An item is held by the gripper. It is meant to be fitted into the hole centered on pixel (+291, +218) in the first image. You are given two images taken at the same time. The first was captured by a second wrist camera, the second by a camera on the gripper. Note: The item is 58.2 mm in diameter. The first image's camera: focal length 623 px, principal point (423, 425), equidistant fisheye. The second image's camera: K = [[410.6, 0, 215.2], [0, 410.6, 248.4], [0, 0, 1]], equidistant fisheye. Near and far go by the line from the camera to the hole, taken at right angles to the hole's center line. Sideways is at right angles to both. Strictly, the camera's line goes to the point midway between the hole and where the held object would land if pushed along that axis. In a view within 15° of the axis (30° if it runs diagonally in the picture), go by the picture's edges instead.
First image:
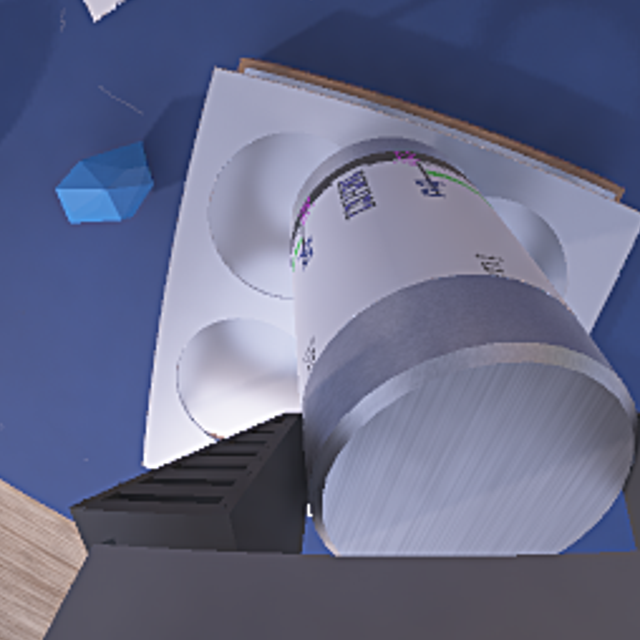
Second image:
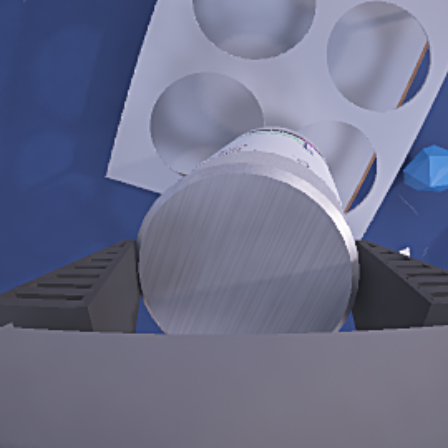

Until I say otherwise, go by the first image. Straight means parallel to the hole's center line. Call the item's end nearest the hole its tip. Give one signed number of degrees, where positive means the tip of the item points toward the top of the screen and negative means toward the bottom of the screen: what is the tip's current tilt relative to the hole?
10

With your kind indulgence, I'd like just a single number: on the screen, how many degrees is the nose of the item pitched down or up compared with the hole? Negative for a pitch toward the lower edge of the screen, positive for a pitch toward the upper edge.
+10°

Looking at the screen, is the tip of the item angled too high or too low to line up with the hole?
Too high

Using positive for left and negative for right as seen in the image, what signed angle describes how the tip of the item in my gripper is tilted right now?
11°

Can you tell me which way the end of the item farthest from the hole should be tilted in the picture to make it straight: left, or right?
Left

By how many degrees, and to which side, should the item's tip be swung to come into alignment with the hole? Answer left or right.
11 degrees, right

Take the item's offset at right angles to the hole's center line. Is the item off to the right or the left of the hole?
It's off to the right.

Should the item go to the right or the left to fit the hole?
It should go to the left.

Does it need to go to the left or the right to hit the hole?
left
